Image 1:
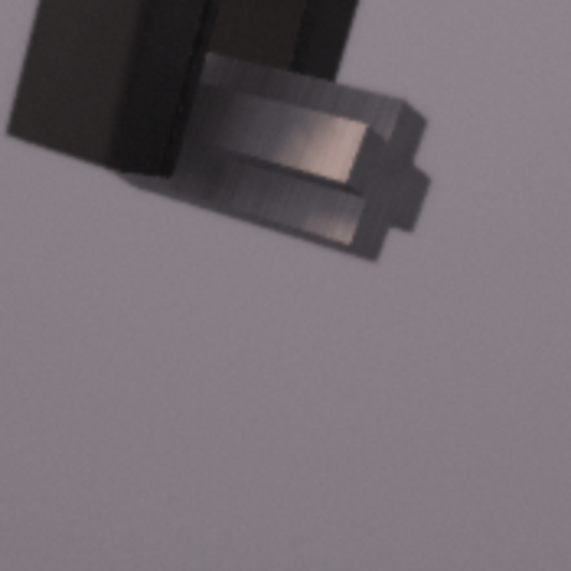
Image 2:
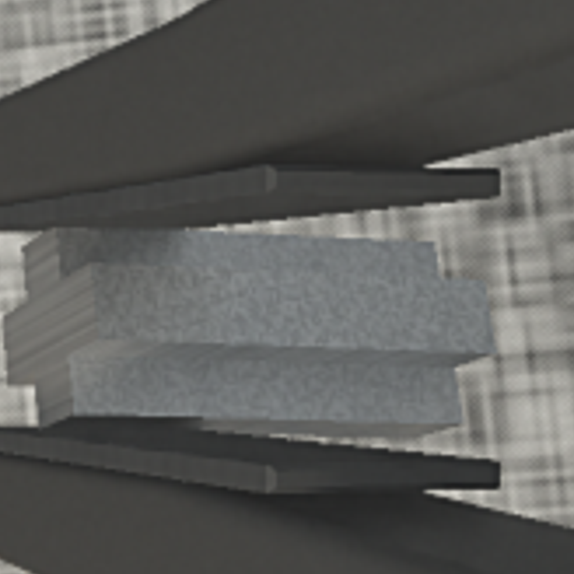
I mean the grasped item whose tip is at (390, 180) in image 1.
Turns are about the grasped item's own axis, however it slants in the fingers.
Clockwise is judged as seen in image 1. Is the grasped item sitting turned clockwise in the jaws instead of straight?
Yes
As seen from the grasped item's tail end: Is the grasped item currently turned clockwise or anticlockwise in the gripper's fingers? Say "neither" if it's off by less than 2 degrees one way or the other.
Anticlockwise
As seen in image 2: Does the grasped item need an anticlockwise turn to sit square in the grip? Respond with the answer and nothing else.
No
